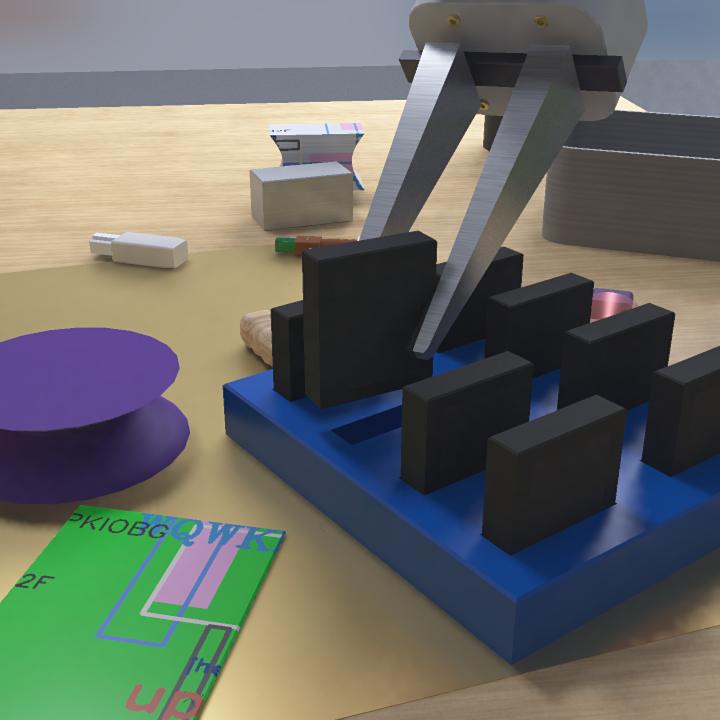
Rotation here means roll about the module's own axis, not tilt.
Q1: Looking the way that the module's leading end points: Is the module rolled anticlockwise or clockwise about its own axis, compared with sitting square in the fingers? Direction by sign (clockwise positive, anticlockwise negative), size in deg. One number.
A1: +31
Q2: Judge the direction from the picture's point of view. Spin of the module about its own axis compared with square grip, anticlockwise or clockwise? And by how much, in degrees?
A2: clockwise, 31°
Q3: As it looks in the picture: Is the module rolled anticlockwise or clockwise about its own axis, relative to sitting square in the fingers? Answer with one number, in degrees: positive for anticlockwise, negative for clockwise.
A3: -31
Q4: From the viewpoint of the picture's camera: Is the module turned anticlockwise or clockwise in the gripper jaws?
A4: clockwise
